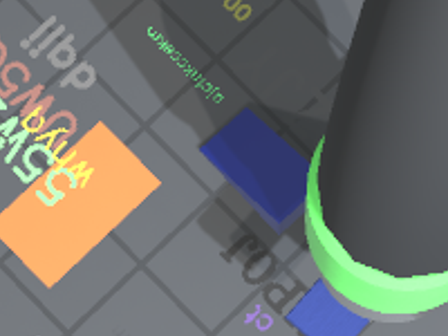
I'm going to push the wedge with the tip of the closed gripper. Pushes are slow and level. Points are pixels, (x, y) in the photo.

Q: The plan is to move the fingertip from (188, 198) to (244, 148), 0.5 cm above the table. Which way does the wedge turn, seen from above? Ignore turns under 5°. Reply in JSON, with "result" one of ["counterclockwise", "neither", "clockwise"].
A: {"result": "clockwise"}
